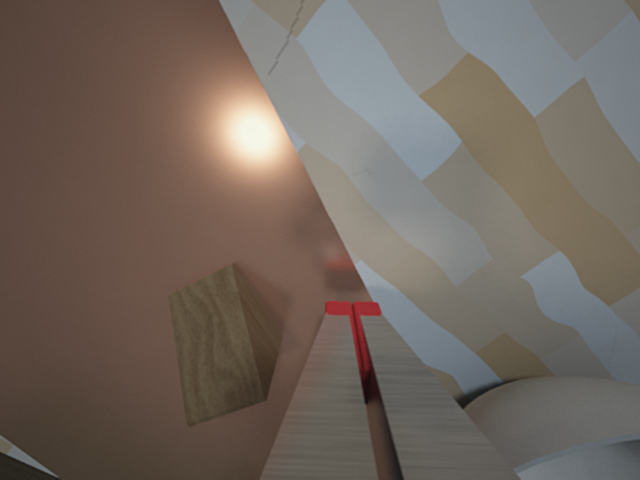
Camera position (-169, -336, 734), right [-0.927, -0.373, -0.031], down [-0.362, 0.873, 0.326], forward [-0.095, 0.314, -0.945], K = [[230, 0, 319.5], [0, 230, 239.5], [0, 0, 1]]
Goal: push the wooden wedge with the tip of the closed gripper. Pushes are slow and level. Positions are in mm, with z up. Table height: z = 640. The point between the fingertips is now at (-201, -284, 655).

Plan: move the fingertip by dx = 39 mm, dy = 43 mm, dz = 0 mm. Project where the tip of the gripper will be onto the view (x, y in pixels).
(231, 360)

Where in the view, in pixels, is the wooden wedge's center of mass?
(226, 341)

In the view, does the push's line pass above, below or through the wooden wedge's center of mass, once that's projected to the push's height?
Below it

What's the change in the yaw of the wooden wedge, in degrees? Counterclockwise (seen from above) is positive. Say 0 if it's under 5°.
-42

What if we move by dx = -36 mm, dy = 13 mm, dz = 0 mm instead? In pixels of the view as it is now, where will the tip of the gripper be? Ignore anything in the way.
(415, 364)

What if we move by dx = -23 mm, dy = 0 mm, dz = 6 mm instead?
(405, 344)

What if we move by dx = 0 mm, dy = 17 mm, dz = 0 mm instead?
(335, 345)

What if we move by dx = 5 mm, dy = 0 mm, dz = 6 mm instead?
(340, 320)

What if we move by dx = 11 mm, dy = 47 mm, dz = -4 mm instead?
(289, 377)
